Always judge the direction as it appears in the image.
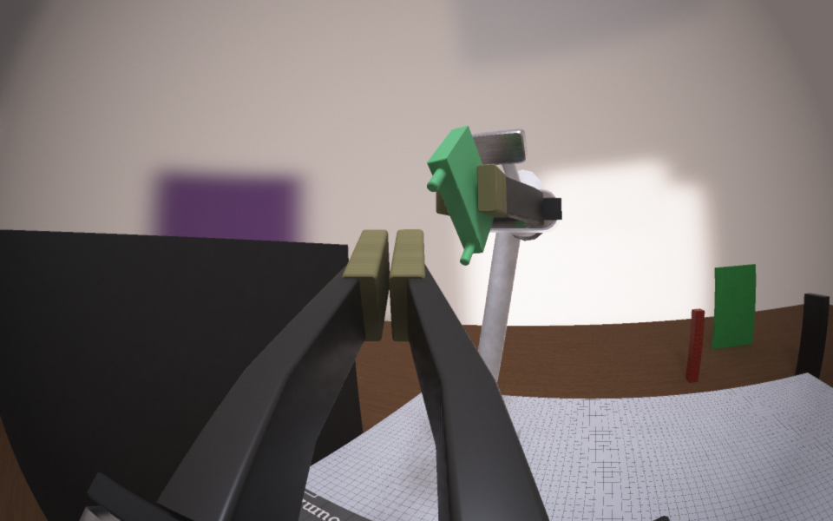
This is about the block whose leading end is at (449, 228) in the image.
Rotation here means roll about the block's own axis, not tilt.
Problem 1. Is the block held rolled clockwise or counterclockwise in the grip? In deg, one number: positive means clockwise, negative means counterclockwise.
-6.2

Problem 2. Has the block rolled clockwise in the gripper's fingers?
no
